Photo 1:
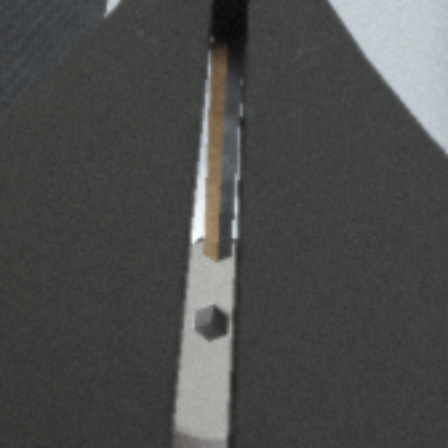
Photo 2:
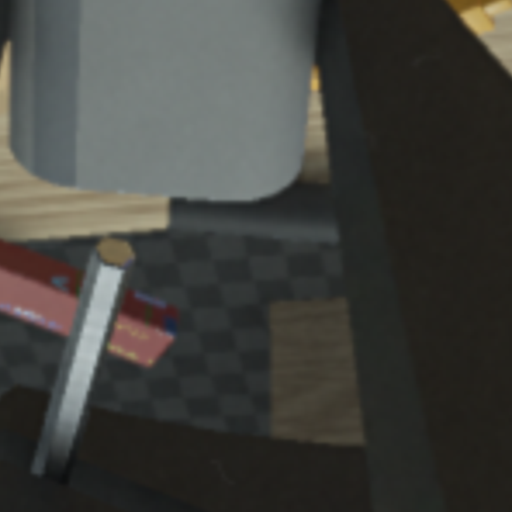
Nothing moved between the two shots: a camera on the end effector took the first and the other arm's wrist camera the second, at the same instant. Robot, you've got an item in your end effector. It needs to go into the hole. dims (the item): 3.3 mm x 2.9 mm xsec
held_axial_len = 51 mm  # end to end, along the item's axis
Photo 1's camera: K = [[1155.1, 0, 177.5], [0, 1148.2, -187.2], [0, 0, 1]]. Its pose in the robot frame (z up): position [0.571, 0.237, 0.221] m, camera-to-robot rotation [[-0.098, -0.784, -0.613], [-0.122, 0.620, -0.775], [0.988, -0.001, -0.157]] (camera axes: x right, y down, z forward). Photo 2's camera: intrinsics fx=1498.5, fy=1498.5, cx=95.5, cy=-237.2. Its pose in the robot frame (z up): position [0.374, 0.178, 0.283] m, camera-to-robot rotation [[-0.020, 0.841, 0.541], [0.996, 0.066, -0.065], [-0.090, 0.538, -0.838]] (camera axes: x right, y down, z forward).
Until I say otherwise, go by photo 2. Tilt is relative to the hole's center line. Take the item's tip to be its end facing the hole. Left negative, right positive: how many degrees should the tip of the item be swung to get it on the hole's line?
-9.8°
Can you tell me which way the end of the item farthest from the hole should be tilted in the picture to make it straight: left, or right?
Right
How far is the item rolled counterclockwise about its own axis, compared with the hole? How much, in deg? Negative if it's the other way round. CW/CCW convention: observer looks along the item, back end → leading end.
2.7
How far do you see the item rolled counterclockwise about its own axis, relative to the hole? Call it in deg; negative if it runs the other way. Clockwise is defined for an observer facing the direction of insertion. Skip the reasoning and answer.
2.7
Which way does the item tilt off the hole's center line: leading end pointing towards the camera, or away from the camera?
towards
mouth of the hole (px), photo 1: x=211, y=321
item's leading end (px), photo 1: x=217, y=250
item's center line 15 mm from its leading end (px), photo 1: x=223, y=139
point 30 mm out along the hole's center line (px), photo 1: x=223, y=151
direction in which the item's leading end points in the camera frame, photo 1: [-0.02, 0.88, 0.48]
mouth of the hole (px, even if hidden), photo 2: x=142, y=135
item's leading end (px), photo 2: x=114, y=251
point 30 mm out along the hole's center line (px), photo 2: x=125, y=426
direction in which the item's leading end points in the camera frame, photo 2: [0.20, -0.86, -0.46]
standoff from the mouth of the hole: 11.2 mm
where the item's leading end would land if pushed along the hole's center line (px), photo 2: x=120, y=135
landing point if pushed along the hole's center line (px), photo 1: x=213, y=307
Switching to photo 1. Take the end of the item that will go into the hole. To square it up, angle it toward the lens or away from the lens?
Away from the lens
